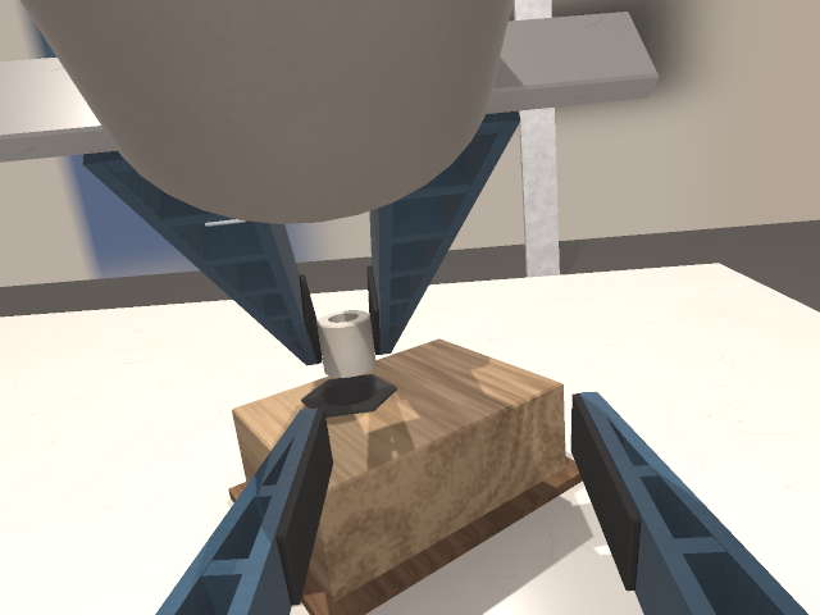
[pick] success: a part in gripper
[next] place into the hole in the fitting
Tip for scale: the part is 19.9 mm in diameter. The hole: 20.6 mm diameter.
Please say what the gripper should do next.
Move the part 1.8 mm left and 11.6 mm to the near side. Then guide it straight in.
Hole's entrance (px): (349, 392)
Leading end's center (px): (350, 367)
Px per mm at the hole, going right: 2.8
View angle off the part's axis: 68.6 deg
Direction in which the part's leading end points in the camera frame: [0.10, 0.96, 0.27]
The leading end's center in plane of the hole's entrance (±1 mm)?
No
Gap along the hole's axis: 5.3 mm
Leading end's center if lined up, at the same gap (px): (347, 379)
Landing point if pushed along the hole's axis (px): (352, 379)
